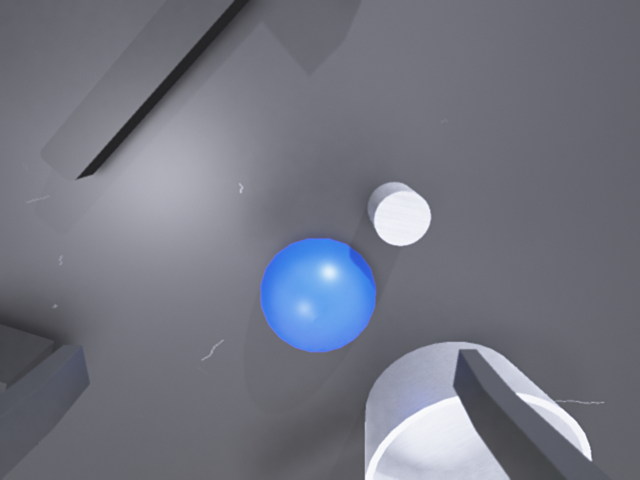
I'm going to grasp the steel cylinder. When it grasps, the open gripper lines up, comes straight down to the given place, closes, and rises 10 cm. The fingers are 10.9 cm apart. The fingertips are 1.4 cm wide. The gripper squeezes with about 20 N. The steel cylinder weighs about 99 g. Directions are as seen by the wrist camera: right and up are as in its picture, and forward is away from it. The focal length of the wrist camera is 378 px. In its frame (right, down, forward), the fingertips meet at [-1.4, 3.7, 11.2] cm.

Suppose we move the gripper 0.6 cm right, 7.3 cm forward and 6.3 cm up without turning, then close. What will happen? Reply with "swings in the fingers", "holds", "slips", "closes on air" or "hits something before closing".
hits something before closing

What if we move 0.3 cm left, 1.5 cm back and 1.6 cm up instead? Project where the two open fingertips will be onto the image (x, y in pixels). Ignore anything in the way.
[37, 319] and [465, 324]

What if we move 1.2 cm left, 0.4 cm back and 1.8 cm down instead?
[35, 432] and [418, 434]

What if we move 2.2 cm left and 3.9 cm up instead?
[10, 231] and [381, 238]

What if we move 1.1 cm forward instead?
[108, 354] and [443, 357]

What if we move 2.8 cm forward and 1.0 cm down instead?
[133, 366] and [428, 368]

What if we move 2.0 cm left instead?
[19, 364] and [390, 368]
